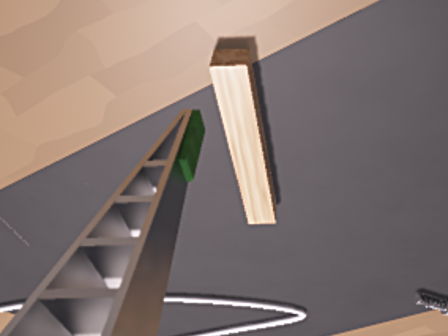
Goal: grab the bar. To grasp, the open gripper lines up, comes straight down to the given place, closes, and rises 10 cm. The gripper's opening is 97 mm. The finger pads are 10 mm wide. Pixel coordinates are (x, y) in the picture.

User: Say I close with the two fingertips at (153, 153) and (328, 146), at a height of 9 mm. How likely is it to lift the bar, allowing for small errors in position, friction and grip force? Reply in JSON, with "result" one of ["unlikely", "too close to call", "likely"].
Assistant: {"result": "too close to call"}
